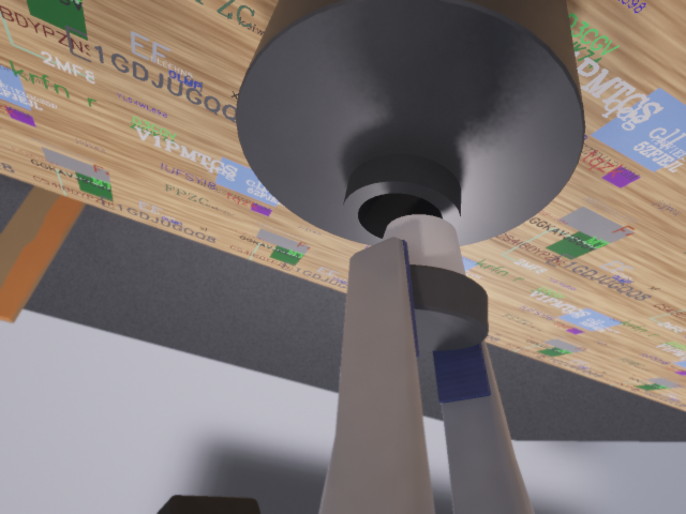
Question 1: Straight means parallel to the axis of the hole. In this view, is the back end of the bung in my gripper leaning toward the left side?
No
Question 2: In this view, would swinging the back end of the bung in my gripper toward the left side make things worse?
No
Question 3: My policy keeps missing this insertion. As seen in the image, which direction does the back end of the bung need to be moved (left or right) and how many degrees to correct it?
Left, 2 degrees
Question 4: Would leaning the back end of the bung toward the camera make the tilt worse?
No
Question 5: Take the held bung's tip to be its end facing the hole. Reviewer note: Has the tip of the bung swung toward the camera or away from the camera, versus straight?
The tip has swung 2° toward the camera.
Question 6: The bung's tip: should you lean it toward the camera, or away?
away
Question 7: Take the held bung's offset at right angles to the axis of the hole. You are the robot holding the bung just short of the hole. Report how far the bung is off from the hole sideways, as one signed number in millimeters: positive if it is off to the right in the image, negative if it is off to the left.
+8 mm
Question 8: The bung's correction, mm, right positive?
-8 mm
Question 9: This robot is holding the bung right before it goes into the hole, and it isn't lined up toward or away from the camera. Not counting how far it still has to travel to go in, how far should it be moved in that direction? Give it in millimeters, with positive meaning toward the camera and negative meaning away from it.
-6 mm
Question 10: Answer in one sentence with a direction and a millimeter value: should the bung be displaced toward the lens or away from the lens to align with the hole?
It should be displaced 6 mm away from the lens.
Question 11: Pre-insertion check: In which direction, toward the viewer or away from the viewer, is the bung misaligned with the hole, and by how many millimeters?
Toward the viewer, 6 mm
